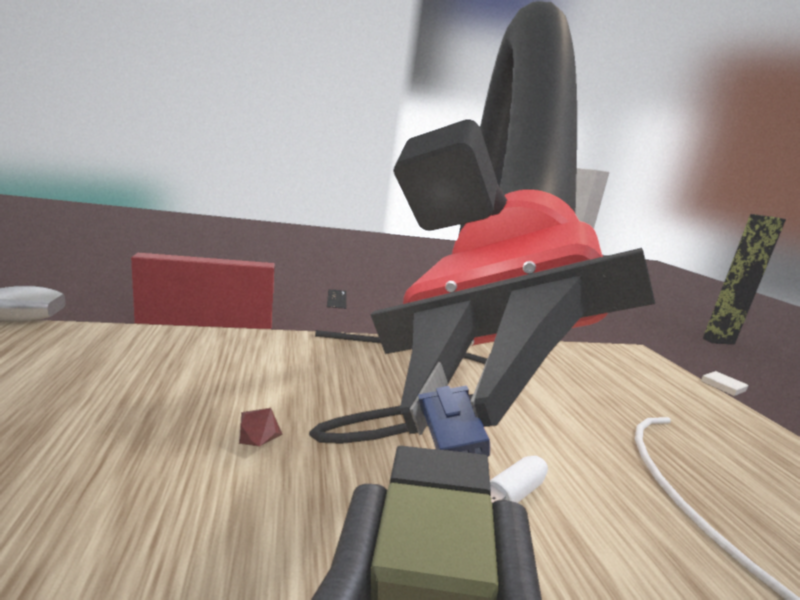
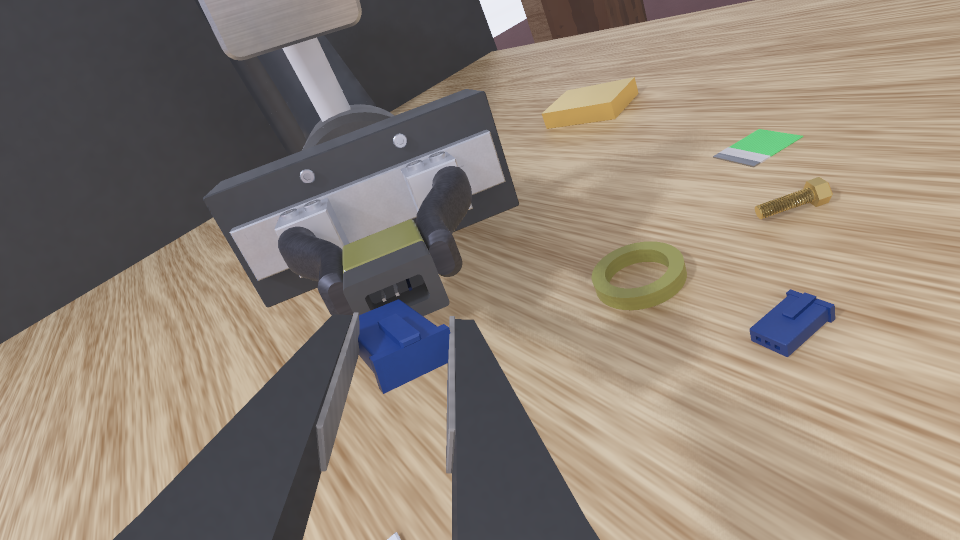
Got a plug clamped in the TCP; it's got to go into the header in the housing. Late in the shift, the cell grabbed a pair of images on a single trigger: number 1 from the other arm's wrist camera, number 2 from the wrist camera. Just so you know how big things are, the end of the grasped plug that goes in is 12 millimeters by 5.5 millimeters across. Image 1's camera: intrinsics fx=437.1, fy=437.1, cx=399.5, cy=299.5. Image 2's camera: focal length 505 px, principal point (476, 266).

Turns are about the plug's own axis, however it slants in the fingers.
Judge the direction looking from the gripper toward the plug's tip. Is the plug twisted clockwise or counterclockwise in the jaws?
counterclockwise
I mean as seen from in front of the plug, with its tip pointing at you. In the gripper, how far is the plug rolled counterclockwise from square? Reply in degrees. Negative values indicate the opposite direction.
-18
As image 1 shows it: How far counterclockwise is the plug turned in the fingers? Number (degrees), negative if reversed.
-18
